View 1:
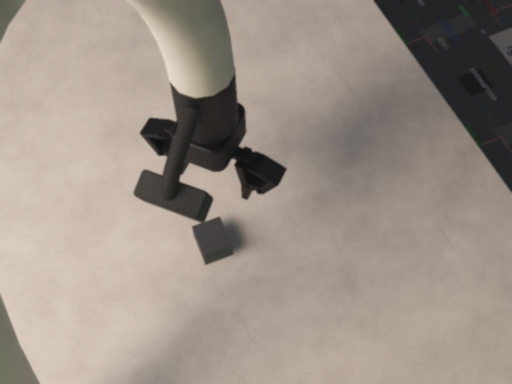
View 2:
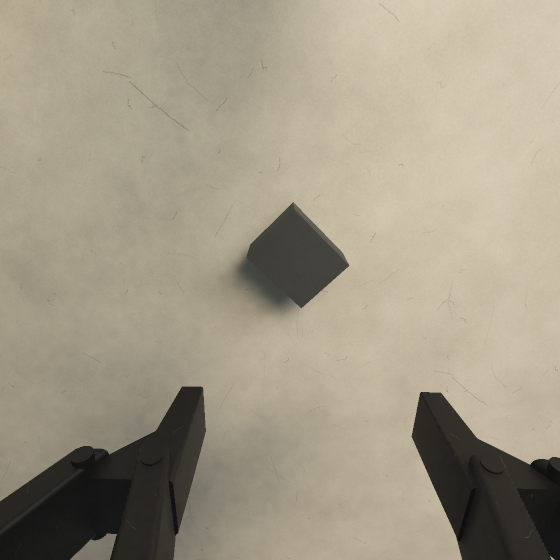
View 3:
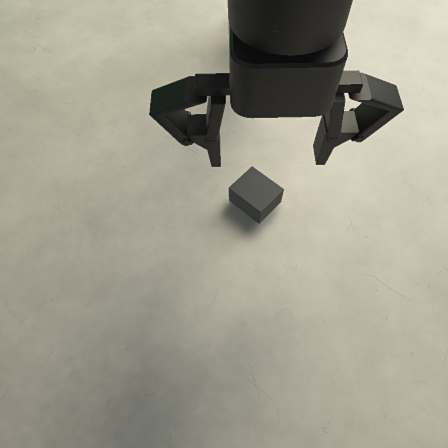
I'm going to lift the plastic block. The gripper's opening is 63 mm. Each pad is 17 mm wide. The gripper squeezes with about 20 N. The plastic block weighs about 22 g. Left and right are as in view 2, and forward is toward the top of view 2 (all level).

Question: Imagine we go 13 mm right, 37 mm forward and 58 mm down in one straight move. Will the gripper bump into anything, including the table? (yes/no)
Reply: no
